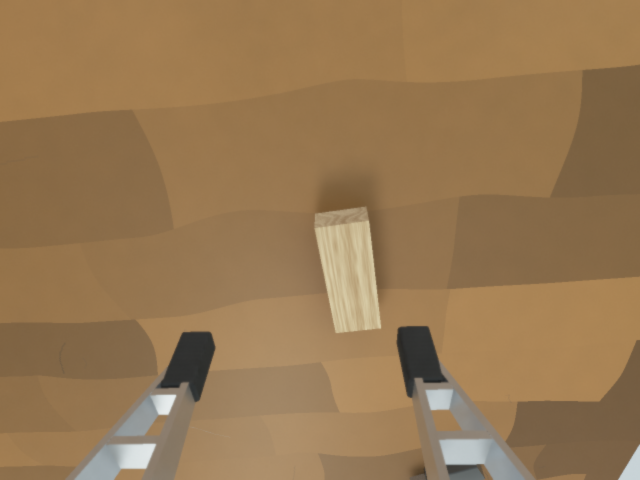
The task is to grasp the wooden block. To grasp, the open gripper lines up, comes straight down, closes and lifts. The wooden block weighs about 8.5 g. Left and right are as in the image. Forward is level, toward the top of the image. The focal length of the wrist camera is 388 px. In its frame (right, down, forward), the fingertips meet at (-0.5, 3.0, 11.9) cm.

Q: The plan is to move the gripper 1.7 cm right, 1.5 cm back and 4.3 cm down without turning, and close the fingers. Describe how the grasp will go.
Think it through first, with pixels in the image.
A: Open fingertips: (284, 288) and (418, 284)
Their height above the table: 1.4 cm
Way in: clear.
Between the pads: nothing. They close 0.3 cm short of it.
Answer: The fingers miss it, and close on air.
